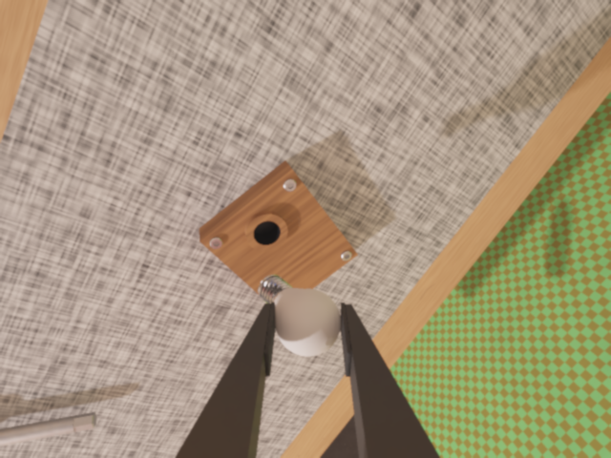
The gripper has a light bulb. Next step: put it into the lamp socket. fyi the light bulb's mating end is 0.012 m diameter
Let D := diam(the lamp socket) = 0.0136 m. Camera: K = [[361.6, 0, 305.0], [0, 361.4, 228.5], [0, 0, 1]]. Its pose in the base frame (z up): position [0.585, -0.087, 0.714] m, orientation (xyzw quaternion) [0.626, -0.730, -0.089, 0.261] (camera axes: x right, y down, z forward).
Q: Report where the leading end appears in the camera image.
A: (269, 285)
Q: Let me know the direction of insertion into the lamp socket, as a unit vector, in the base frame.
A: [0.00, 0.00, -1.00]
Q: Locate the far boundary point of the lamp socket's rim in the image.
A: (270, 244)
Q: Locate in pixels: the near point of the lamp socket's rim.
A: (263, 221)
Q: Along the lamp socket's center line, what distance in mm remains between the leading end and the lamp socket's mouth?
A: 33.2 mm
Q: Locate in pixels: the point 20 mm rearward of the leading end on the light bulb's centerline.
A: (297, 312)
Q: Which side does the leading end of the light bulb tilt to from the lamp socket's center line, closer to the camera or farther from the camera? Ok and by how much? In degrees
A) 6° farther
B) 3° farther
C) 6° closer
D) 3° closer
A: C
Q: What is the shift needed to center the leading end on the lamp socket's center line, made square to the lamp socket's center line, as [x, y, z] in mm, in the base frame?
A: [6.2, -6.0, 0.0]
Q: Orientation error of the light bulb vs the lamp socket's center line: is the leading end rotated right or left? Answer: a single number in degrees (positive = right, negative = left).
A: -21
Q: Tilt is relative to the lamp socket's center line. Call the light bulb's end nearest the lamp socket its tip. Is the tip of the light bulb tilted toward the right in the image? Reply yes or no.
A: no
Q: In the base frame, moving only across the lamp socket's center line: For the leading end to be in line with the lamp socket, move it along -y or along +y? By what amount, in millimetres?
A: 6.0 mm -y
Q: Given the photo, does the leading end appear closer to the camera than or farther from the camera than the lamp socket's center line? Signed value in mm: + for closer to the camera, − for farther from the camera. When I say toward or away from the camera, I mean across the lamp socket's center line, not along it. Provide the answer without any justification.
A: -5.3
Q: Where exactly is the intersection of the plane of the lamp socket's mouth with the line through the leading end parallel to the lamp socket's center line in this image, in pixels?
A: (257, 246)
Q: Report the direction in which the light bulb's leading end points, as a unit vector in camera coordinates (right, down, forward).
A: [-0.61, -0.39, 0.69]
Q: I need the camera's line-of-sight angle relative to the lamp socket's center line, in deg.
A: 30
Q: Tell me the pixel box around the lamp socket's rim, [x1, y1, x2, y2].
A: [253, 221, 280, 245]
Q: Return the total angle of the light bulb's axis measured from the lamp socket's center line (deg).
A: 22
